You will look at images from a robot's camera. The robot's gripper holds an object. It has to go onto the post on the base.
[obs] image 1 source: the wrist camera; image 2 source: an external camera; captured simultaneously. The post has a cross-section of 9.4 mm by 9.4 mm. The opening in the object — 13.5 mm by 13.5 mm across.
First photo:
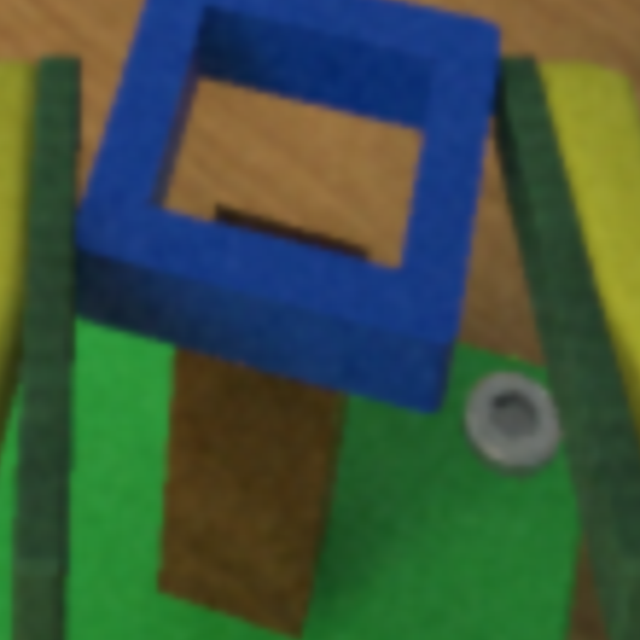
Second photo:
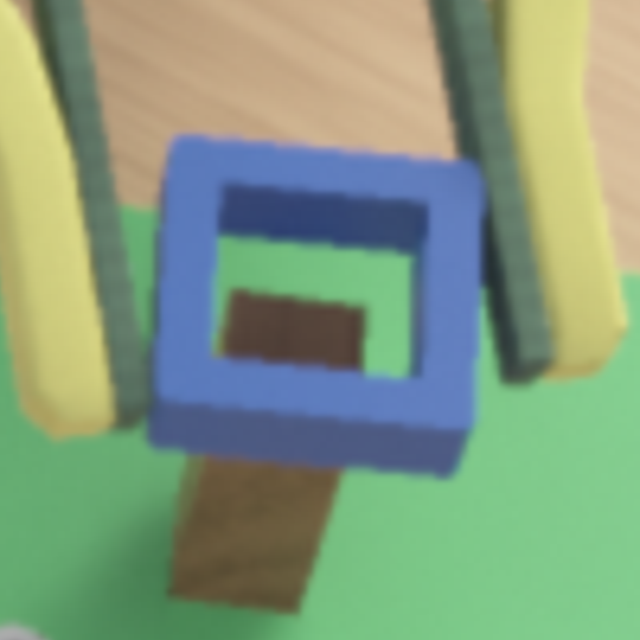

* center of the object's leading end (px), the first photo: (288, 203)
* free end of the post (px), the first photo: (274, 295)
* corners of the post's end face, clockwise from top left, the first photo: (217, 203), (370, 248), (335, 395), (173, 345)
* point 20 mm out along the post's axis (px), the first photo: (298, 75)
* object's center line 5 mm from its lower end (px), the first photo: (294, 149)
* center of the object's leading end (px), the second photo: (305, 332)
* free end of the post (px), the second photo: (293, 355)
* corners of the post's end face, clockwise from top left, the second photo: (229, 287), (369, 305), (359, 424), (218, 405)
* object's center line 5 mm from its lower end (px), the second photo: (316, 293)
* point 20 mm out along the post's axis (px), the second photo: (339, 197)
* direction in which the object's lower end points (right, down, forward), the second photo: [0.02, 0.49, 0.87]
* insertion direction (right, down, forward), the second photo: [0.02, 0.49, 0.87]
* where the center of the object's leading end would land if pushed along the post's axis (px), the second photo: (292, 379)
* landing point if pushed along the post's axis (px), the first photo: (281, 267)
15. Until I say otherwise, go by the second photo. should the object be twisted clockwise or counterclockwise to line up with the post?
clockwise
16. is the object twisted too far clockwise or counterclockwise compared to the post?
counterclockwise
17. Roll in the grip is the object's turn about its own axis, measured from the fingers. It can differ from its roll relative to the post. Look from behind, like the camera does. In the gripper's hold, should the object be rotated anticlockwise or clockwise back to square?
It should be rotated anticlockwise by 15 degrees.
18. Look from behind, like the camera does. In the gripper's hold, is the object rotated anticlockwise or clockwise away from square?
It's rotated clockwise by 15 degrees.
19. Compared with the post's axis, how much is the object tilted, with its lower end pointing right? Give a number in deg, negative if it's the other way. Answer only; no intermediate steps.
0
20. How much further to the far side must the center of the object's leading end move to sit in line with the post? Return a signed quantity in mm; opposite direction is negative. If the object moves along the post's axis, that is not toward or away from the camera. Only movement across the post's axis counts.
1.9
